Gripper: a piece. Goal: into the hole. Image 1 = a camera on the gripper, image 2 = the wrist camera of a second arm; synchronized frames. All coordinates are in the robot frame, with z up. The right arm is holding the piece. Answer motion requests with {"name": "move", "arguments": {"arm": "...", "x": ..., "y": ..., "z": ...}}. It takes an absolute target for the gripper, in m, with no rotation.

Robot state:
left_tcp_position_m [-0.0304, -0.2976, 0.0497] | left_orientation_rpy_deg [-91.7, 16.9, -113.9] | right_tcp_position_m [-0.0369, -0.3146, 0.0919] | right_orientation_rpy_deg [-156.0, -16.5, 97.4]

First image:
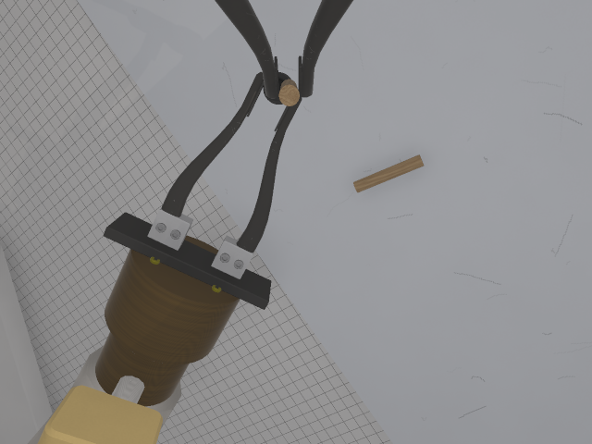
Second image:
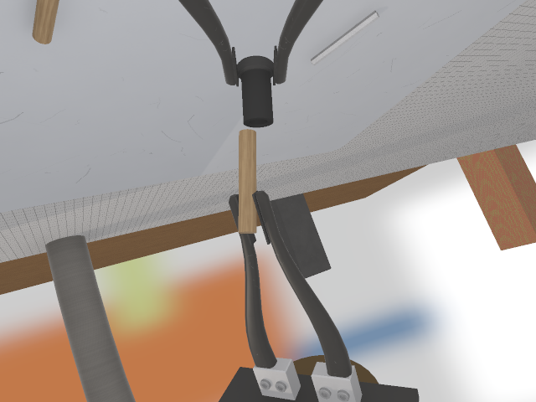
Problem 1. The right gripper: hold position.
{"name": "move", "arguments": {"arm": "right", "x": -0.0369, "y": -0.3146, "z": 0.0919}}
